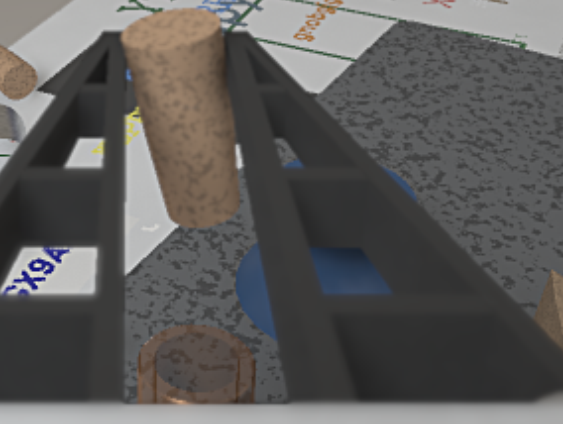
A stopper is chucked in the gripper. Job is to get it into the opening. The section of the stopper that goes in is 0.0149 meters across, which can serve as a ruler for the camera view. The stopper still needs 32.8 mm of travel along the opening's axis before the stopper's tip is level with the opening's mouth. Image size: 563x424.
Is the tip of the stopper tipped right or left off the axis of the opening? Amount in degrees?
10 degrees right
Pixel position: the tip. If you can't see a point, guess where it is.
(203, 206)
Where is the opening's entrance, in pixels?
(196, 361)
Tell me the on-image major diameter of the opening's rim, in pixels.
86
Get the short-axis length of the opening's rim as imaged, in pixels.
59
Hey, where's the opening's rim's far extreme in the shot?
(197, 333)
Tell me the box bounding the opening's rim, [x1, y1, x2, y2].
[153, 333, 239, 392]
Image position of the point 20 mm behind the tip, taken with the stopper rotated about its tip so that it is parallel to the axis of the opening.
(206, 99)
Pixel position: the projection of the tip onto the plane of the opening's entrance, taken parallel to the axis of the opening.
(198, 361)
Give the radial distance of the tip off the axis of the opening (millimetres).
0
